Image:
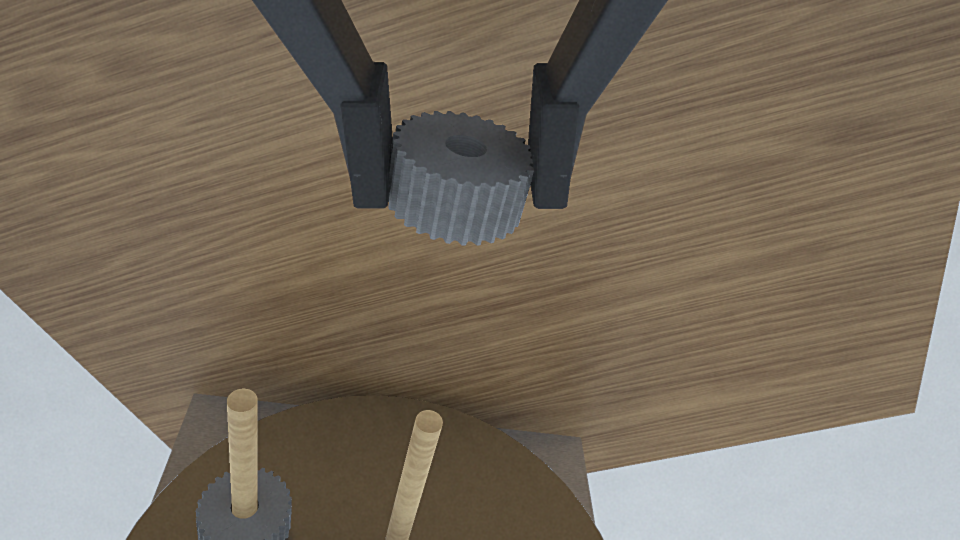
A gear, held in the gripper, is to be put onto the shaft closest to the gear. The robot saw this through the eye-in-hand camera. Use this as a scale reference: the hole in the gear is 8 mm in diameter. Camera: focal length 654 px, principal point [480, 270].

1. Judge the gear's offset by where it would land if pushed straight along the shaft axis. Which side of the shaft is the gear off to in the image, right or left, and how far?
Left, 6.8 mm
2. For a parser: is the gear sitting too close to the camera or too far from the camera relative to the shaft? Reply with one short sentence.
It is too far from the camera.
